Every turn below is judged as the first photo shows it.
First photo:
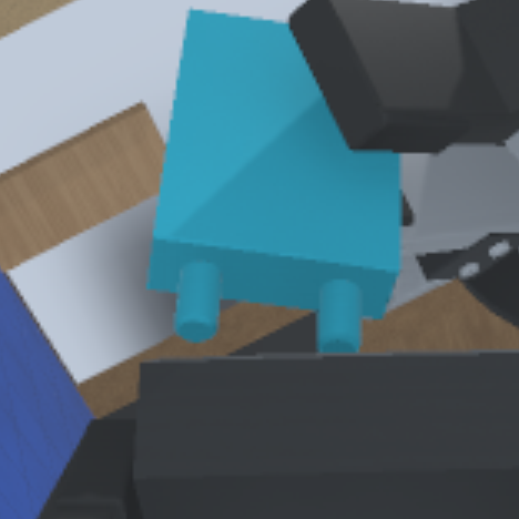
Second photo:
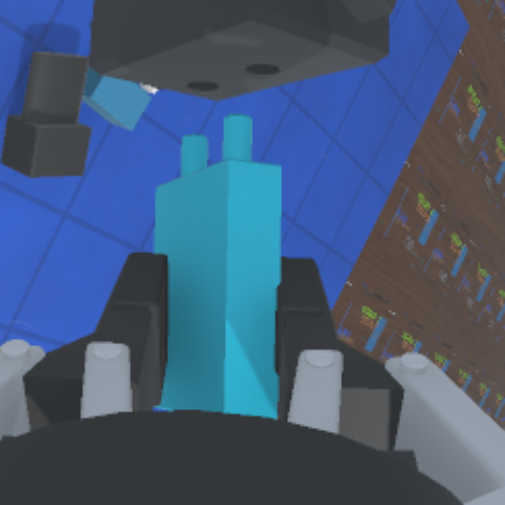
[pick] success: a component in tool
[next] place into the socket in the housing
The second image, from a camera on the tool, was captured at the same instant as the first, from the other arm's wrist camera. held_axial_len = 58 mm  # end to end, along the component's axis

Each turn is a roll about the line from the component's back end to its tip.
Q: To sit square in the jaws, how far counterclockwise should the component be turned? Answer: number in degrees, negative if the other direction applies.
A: -29.3
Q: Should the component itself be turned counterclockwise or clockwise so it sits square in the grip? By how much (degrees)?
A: 29.3 degrees clockwise
